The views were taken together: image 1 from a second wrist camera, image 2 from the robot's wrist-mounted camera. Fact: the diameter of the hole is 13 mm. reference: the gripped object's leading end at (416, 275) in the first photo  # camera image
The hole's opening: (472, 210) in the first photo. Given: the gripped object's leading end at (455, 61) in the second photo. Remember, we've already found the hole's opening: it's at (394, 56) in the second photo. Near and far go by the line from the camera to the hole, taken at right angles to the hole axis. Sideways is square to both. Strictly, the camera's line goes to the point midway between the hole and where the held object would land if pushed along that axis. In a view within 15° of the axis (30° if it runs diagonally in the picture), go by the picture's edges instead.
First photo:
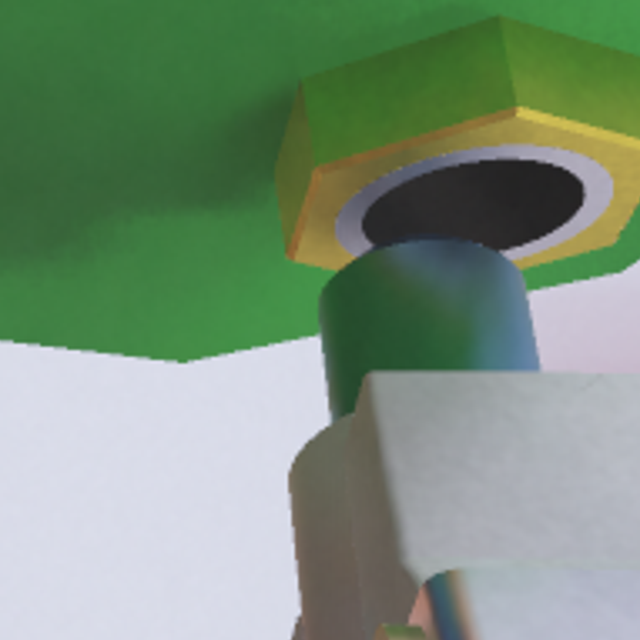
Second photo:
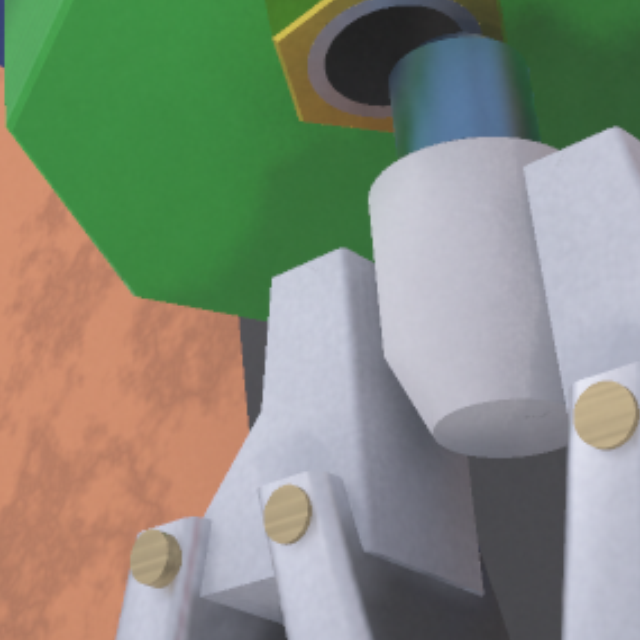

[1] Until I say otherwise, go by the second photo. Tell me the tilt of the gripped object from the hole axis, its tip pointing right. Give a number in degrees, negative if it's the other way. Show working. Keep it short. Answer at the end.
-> Tip at (455, 61)
30 mm back along its center line: (500, 368)
If it were straight, that would be at (541, 334)
The difference has a component of 48.6 px left
At about 13.26 px/mm, that's 48.6 / 13.26 = 3.7 mm
Its back end leans asin(3.7 / 30) = 7° that way, so its tip points right
So: +7
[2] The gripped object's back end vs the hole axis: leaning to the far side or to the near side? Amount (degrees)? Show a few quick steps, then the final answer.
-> Tip at (455, 61)
30 mm back along its center line: (500, 368)
If it were straight, that would be at (541, 334)
The difference has a component of 29.6 px to the far side
At about 7.21 px/mm, that's 29.6 / 7.21 = 4.1 mm
Its back end leans asin(4.1 / 30) = 8° that way, so its tip points to the near side
So: 8 degrees to the far side
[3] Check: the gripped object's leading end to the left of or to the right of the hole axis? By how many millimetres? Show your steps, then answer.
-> Tip at (455, 61), hole at (394, 56)
Gap along the axis ≈ 2.1 mm
Pushed straight in, it lands at (450, 45)
Its miss has a component of 56.3 px right
Scale that way ≈ 11.18 px/mm
Offset = 56.3 / 11.18 = 5.0 mm
So: 5.0 mm right
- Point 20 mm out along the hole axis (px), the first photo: (532, 527)
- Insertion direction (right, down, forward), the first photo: [-0.03, -0.89, 0.45]
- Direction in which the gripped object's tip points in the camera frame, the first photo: [0.04, -0.81, 0.59]
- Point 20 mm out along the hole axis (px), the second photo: (441, 224)
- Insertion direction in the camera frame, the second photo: [-0.02, -0.69, 0.72]
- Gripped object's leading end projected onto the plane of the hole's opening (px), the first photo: (411, 245)
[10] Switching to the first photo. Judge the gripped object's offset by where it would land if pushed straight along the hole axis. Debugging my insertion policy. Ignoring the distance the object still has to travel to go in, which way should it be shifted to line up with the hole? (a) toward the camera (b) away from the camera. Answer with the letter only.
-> a
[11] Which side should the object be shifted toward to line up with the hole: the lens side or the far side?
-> the lens side
